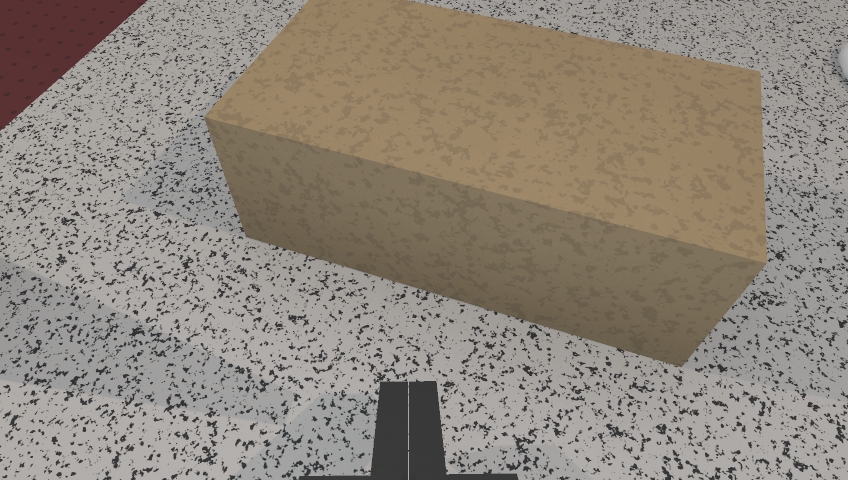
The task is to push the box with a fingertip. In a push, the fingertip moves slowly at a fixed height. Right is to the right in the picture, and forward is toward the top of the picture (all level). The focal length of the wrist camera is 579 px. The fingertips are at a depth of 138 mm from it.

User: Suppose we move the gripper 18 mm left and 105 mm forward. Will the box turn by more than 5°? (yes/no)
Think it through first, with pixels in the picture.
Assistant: The push goes from (408, 403) to (362, 114).
In the picture, it goes mostly up.
The center of mass is at (487, 159). Projected to the push's height, it's at (484, 182).
The push's line passes left of the center of mass.
Pushing up, left of the center of mass, turns it clockwise.
Answer: yes
